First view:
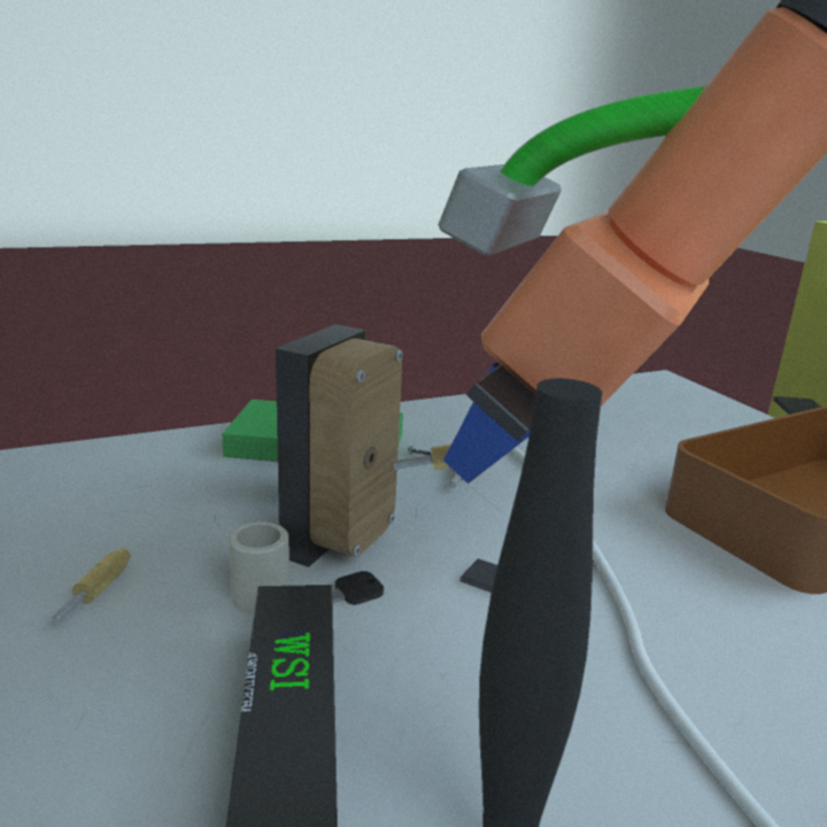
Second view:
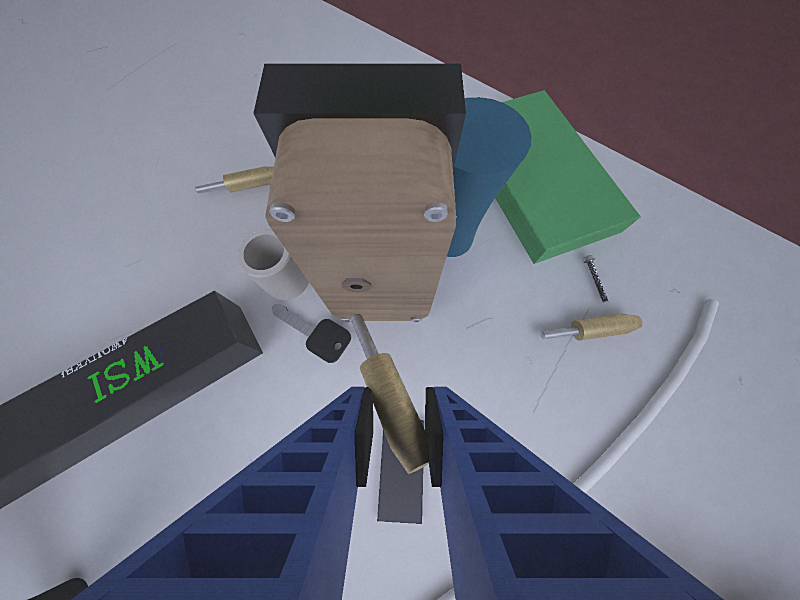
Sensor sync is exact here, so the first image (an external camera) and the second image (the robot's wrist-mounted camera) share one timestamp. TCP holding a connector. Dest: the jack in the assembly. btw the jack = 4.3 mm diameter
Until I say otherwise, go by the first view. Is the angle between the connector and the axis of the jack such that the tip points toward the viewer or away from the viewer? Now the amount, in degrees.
Toward, 15 degrees
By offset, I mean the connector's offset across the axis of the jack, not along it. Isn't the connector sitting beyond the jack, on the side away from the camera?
Yes
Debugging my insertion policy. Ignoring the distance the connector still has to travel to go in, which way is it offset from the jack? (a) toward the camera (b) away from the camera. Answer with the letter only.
b
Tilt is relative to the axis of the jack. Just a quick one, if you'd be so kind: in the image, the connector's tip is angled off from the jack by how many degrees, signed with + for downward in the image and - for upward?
+24°
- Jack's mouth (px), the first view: (371, 458)
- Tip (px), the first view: (392, 465)
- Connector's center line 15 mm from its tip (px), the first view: (426, 459)
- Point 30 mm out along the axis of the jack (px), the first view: (432, 474)
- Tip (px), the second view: (355, 316)
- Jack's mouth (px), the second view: (356, 286)
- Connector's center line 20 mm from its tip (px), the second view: (377, 368)
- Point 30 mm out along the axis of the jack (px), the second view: (351, 376)
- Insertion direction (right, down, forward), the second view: [0.00, -0.94, 0.34]
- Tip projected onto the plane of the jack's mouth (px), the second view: (357, 287)
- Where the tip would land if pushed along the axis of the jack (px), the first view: (371, 459)
